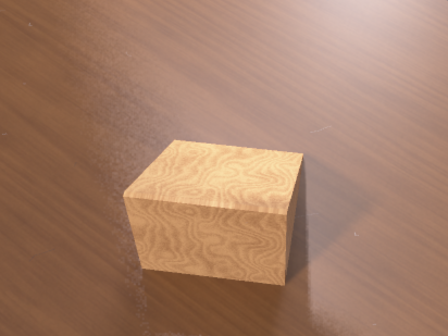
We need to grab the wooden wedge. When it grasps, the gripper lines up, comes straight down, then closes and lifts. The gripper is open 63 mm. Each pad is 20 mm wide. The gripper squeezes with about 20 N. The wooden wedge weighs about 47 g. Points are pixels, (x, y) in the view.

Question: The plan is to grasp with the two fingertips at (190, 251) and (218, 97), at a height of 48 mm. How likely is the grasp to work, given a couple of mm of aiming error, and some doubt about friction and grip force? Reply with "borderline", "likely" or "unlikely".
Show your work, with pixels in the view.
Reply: Way in: clear.
Between the pads: nothing. They close 3 mm short of it.
Answer: unlikely
